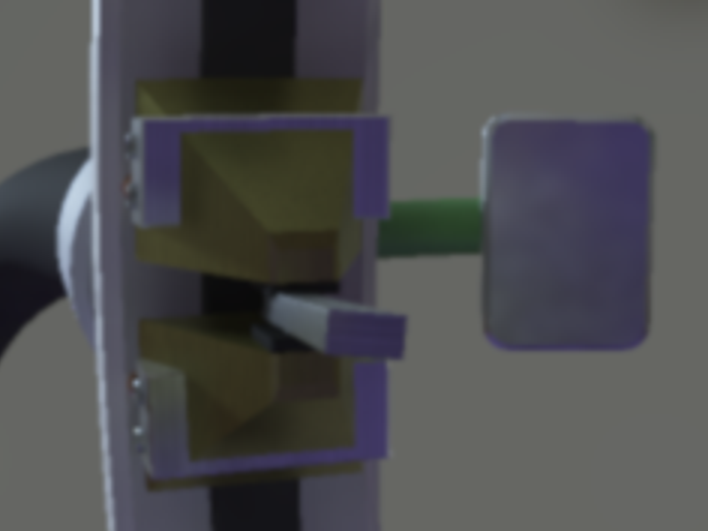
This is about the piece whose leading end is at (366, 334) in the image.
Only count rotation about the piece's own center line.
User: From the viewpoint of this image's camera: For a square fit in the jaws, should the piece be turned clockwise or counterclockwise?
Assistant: counterclockwise
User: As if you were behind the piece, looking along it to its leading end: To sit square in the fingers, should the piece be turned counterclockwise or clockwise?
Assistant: clockwise
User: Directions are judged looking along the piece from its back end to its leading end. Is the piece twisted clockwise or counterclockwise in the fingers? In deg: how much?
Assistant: 7 deg counterclockwise
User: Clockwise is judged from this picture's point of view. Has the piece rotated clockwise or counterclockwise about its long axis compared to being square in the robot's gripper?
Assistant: clockwise
